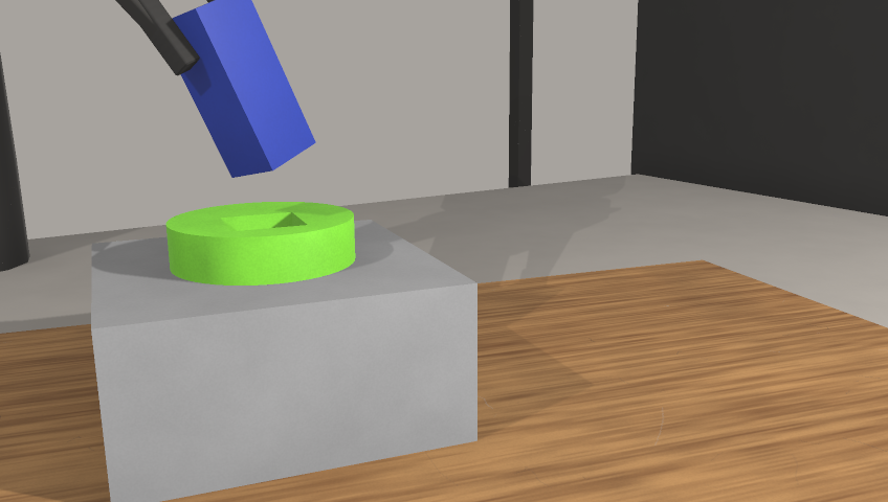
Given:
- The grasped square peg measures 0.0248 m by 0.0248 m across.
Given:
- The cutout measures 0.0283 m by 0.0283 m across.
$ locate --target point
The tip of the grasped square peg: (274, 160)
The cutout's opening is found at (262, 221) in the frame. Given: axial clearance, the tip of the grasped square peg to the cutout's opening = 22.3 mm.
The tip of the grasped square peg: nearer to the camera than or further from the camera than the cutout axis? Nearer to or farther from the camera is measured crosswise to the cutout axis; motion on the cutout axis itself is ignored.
Further

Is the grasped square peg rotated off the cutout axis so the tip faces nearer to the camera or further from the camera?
Further

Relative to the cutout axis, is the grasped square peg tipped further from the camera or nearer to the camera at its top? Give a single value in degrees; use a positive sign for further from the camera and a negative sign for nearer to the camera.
-5

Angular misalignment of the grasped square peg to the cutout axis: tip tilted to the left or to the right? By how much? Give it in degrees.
Right, 22°

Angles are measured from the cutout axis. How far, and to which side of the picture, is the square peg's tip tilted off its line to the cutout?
22° to the right

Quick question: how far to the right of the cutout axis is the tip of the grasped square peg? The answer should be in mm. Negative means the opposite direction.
5.6

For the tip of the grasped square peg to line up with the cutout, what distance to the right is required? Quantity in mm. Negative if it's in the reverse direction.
-5.6

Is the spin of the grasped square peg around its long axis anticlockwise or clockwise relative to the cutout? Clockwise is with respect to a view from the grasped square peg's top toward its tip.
Anticlockwise
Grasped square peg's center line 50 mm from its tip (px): (215, 36)
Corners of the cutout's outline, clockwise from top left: (220, 217), (291, 212), (307, 224), (230, 231)
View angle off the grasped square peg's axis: 79°
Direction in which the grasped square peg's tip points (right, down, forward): [0.36, 0.86, 0.36]
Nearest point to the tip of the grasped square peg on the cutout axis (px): (259, 163)
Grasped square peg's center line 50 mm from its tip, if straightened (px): (266, 26)
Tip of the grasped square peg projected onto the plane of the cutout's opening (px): (277, 217)
